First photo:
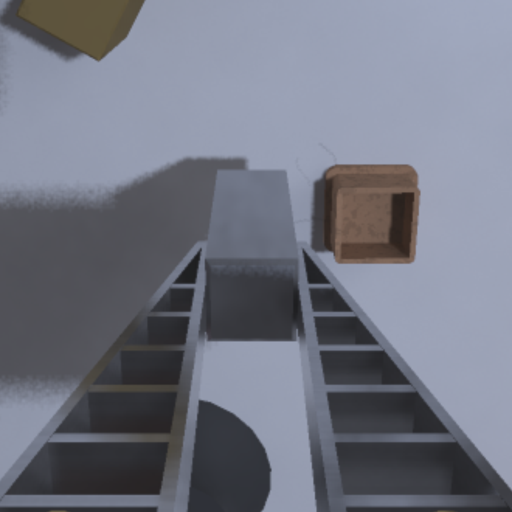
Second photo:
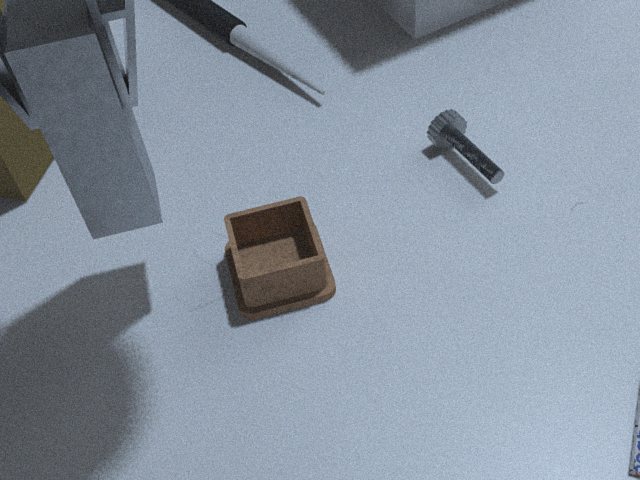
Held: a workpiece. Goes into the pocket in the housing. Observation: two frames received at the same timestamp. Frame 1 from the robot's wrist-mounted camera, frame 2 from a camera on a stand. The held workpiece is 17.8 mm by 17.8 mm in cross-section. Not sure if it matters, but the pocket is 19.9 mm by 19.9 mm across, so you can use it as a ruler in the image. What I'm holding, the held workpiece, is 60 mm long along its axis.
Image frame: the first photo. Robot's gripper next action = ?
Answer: Shift the workpiece 31.6 mm right and 19.5 mm away from the camera. Then slide it straight in.
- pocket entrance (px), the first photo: (376, 226)
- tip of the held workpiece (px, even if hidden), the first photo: (251, 201)
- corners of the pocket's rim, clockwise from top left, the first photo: (342, 193), (414, 192), (409, 258), (340, 258)
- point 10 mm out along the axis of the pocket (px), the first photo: (382, 239)
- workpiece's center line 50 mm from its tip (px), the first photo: (251, 281)
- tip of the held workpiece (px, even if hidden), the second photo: (125, 208)
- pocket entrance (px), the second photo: (273, 236)
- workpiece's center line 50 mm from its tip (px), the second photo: (62, 52)
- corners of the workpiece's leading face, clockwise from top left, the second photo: (93, 193), (152, 179), (159, 223), (97, 238)
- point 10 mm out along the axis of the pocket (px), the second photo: (268, 211)
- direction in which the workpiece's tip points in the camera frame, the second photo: [0.08, 0.62, 0.78]
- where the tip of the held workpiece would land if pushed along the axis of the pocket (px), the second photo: (137, 236)
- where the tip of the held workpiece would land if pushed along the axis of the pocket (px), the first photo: (251, 187)
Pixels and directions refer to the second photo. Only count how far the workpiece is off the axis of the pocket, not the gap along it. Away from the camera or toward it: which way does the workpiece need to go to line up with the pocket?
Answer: toward
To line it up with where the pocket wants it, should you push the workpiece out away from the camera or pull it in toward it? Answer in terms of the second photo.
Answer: Pull in
